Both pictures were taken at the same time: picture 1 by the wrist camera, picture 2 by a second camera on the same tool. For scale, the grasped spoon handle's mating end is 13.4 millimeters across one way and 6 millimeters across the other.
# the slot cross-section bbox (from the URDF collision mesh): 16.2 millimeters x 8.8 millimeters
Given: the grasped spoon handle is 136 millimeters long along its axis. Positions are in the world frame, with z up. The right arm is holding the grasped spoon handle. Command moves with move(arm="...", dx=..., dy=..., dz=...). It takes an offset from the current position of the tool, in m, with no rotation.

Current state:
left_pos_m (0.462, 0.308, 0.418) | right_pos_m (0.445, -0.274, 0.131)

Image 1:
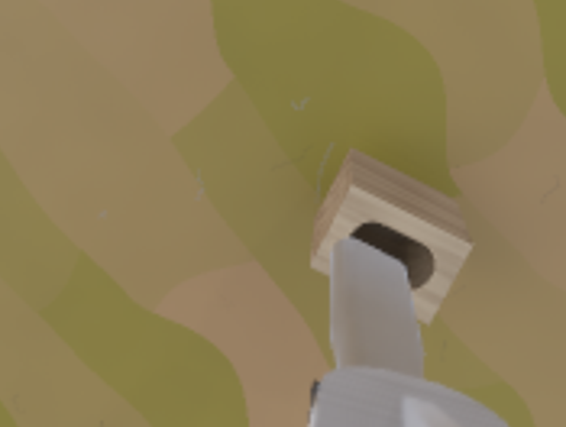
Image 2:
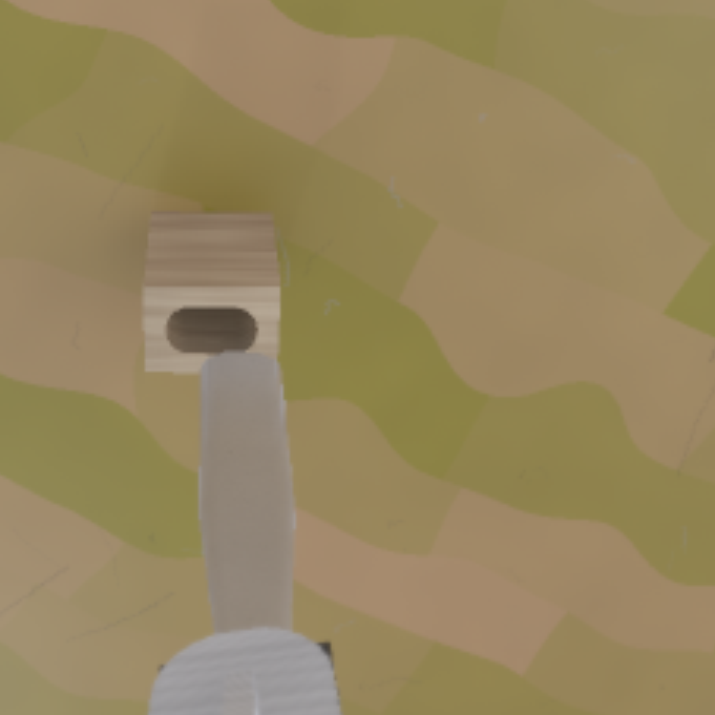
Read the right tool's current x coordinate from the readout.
0.445 m
